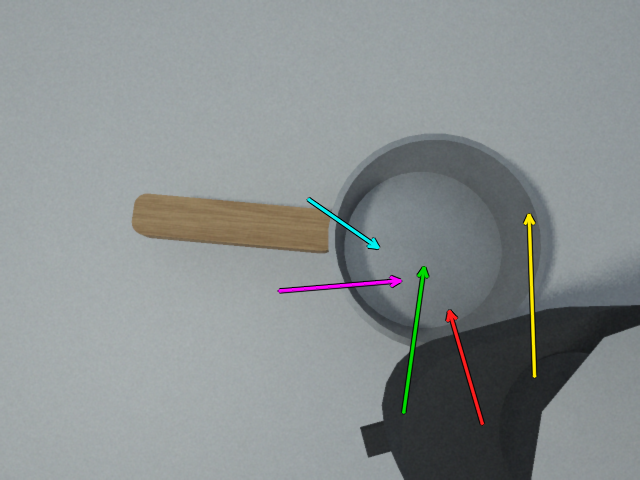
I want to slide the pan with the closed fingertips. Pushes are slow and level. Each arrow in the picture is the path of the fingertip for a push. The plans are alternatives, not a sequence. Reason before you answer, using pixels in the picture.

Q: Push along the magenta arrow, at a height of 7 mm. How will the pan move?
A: Center of mass: (411, 244)
Path: (279, 290) to (399, 280)
Looking along the push, its line passes 20 mm right of the center of mass.
Pushing on the right turns it counterclockwise.
Answer: It slides, and turns counterclockwise by about 20° (seen from above).

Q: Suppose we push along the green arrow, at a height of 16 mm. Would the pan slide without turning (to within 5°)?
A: Center of mass: (411, 244)
Path: (403, 412) to (424, 268)
Looking along the push, its line passes 9 mm right of the center of mass.
Pushing on the right turns it counterclockwise.
Answer: No.
